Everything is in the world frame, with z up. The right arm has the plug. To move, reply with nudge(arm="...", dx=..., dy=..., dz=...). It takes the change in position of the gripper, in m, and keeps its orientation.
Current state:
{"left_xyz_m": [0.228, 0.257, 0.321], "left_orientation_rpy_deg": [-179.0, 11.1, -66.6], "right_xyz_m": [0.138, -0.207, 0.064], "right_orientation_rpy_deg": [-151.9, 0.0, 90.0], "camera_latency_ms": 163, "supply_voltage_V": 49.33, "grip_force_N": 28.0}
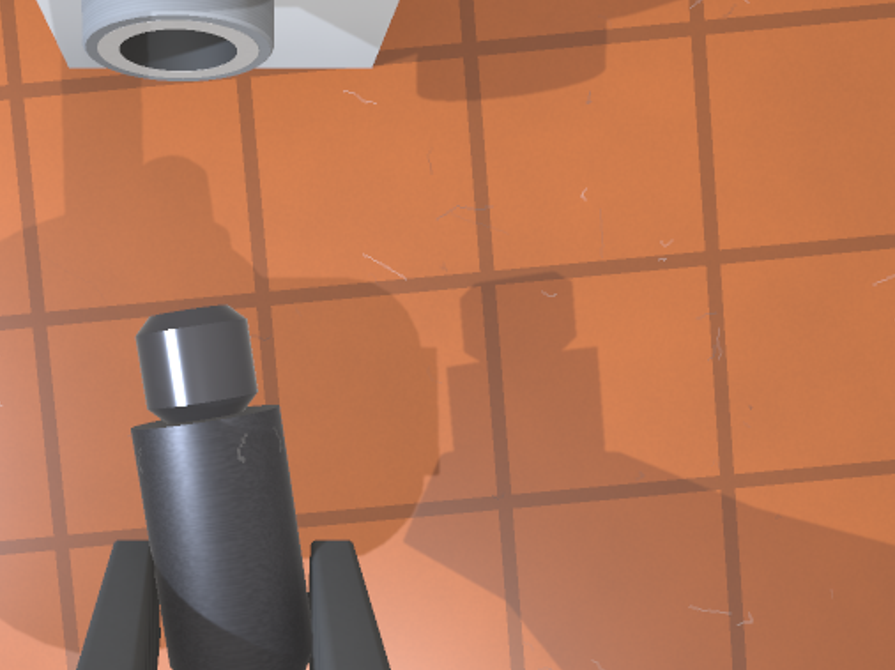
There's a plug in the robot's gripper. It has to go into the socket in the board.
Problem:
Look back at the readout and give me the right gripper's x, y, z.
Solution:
[0.138, -0.207, 0.064]
